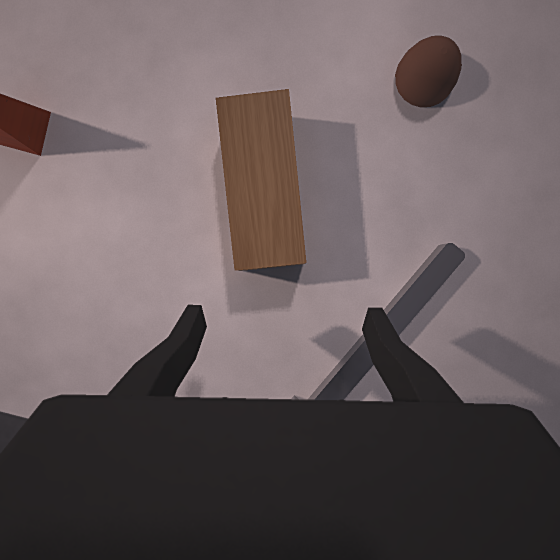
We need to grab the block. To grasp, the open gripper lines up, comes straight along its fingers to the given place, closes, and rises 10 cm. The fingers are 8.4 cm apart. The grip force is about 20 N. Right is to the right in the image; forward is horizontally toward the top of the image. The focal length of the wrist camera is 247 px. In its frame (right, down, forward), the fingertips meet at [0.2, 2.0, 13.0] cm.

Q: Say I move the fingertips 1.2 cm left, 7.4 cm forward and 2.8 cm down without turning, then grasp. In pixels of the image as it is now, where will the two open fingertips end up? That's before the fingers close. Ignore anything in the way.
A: [198, 192] and [331, 192]

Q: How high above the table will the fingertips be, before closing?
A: 1.6 cm

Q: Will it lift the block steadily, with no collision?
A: Yes.
